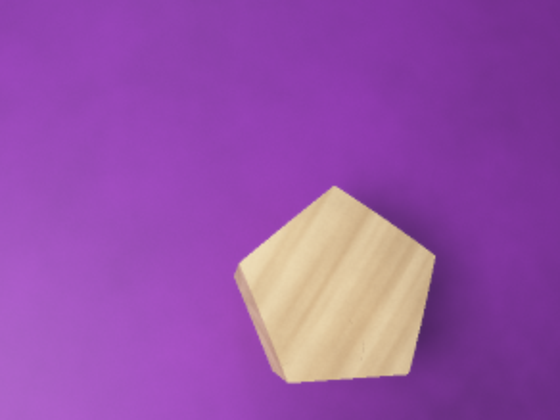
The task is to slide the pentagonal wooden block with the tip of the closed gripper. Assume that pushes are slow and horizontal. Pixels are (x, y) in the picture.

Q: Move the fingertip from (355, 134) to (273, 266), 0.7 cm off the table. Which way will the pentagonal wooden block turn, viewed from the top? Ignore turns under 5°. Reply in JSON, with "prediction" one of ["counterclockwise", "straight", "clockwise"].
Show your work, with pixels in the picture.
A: In the picture, it goes mostly down.
The center of mass is at (329, 294). Projected to the push's height, it's at (321, 296).
The push's line passes left of the center of mass.
Pushing down, left of the center of mass, turns it counterclockwise.
Answer: {"prediction": "counterclockwise"}
